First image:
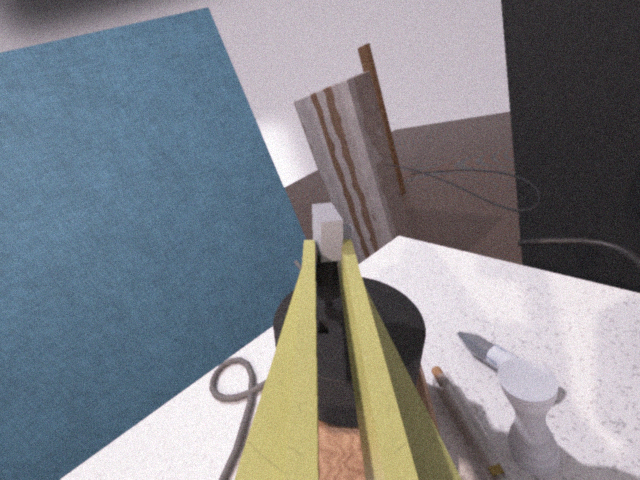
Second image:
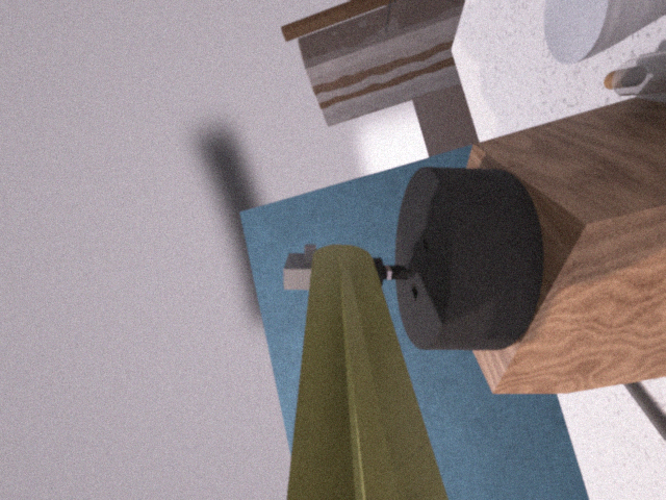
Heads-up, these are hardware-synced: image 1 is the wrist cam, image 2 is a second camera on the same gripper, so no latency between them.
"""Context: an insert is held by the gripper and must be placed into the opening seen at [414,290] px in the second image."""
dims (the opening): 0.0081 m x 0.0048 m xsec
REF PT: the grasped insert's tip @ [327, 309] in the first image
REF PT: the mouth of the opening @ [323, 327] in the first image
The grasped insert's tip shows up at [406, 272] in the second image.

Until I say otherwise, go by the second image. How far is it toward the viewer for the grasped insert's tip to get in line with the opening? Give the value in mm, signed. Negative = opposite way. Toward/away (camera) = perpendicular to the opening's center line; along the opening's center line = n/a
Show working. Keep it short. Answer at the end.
The second image: tip at [406, 272], opening at [414, 290]
The first image: tip at [327, 309], opening at [323, 327]
Let g be the gap along the axis, d the offset away from the second image's camera, and s the offset downward in the second image
s ≈ -7.3 mm
In the second image it looks 3.4 mm out along the axis: 0.96 g + 0.29 d + 0.01 s = 3.4
In the first image it looks 1.9 mm across the axis (right is positive): -0.56 d - 0.83 s = 1.9
Solving: g = 1.4 mm, d = 7.4 mm
=> 7.4

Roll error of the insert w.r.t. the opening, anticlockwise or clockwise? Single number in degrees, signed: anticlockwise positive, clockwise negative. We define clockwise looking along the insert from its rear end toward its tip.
16

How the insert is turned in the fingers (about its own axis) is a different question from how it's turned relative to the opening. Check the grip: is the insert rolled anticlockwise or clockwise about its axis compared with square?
anticlockwise

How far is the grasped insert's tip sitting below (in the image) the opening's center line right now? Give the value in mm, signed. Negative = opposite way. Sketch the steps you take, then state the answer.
Tip at [406, 272], opening at [414, 290]
Gap along the axis ≈ 1.4 mm
Pushed straight in, it lands at [409, 272]
Its miss has a component of 17.8 px toward the top of the picture
Scale that way ≈ 2.44 px/mm
Offset = 17.8 / 2.44 = 7.3 mm
=> -7.3
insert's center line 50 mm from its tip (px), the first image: [326, 212]
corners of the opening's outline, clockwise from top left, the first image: [319, 320], [329, 320], [328, 333], [317, 333]
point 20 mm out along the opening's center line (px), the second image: [364, 289]
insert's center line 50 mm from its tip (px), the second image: [287, 270]
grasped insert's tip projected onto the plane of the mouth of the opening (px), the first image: [327, 311]

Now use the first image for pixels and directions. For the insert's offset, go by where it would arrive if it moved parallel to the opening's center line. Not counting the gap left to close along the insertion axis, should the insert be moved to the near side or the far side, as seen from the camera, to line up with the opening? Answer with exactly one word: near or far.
near
